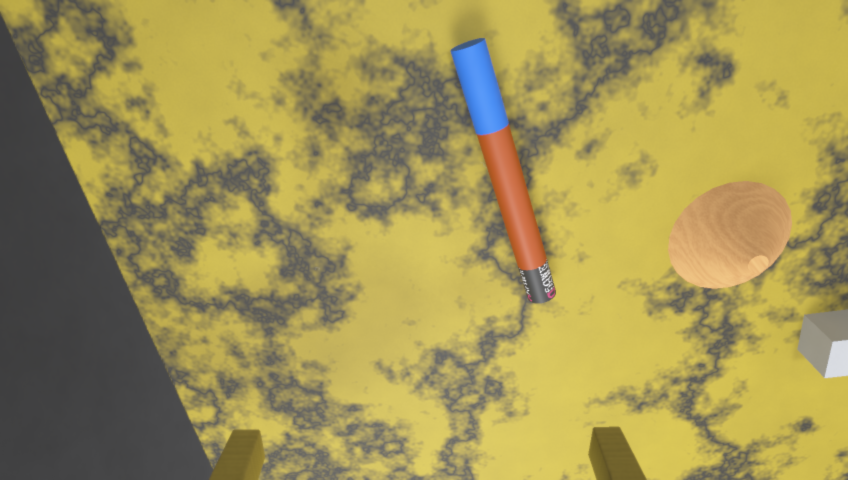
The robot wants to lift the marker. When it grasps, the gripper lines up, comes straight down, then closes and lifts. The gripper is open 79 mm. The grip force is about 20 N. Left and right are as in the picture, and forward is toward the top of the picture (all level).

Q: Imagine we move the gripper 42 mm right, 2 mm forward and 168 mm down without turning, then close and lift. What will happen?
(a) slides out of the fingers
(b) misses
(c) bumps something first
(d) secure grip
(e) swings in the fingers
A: d

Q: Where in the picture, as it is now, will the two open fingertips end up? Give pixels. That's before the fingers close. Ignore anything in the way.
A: (429, 181) and (585, 180)

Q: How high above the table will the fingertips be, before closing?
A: 5 mm
